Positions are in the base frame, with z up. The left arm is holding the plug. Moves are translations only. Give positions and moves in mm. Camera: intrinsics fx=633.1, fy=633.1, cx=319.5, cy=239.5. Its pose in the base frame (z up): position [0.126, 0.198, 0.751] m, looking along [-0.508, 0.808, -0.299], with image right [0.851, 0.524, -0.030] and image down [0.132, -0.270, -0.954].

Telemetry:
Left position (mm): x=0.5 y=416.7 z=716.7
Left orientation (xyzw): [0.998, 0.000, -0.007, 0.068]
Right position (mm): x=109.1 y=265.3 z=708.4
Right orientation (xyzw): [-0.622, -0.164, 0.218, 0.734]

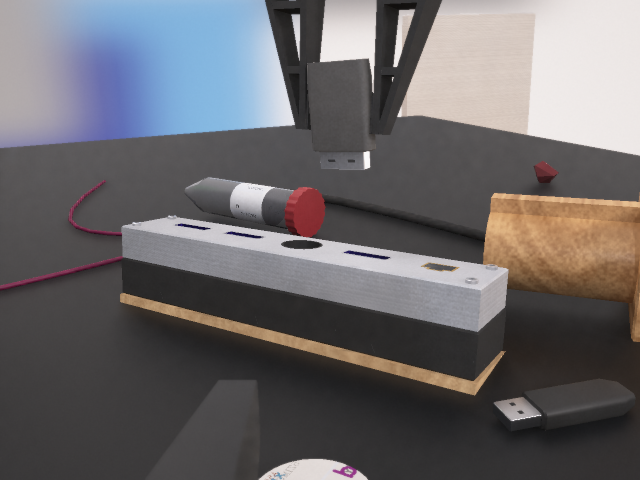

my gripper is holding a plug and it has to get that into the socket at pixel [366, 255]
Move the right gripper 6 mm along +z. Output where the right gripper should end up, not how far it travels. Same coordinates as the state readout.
x=109.1 y=265.3 z=714.4
